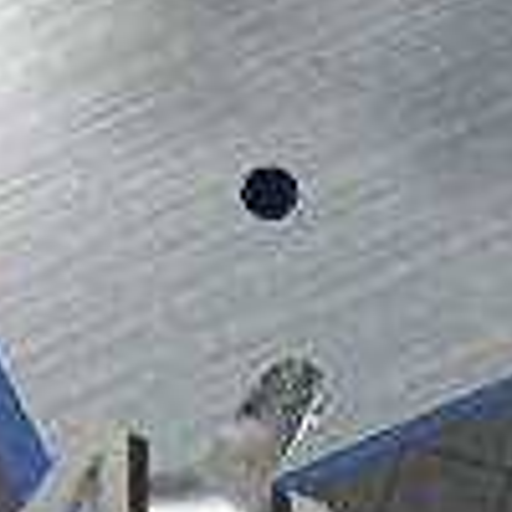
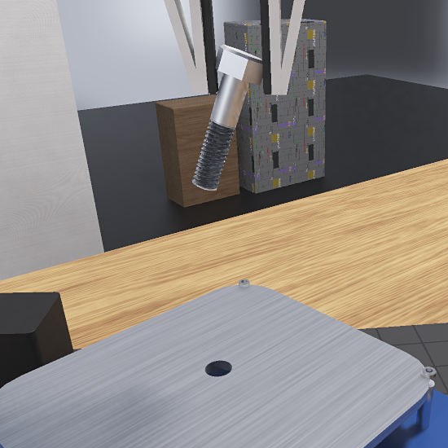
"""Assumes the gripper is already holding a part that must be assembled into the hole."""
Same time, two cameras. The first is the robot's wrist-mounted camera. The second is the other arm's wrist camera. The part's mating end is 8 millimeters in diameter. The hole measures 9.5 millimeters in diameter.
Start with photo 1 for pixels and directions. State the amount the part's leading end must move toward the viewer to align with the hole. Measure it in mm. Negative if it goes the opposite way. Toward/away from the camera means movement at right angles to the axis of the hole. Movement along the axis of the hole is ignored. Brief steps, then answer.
Photo 1: leading end at (296, 387), hole at (270, 193)
Photo 2: leading end at (204, 185), hole at (218, 368)
Let g be the gap along the axis, d the offset away from photo 1's camera, and s the offset to the right in photo 1
s ≈ -2.8 mm
In photo 1 it looks 23.4 mm out along the axis: 0.3 g + 0.95 d + 0.02 s = 23.4
In photo 2 it looks 55.6 mm out along the axis: 0.81 g + 0.53 d - 0.24 s = 55.6
Solving: g = 65.1 mm, d = 4.1 mm
=> 4.1
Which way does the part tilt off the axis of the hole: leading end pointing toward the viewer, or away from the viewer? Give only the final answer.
away
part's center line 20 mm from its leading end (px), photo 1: (248, 452)
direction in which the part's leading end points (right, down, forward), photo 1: [0.35, -0.14, 0.93]
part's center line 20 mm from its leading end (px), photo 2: (223, 122)
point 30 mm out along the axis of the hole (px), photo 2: (211, 294)
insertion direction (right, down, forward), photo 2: [-0.01, 0.87, 0.49]
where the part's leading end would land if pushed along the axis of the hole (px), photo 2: (220, 360)
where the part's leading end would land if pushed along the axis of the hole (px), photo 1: (258, 218)
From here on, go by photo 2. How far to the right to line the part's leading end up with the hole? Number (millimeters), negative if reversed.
-0.9
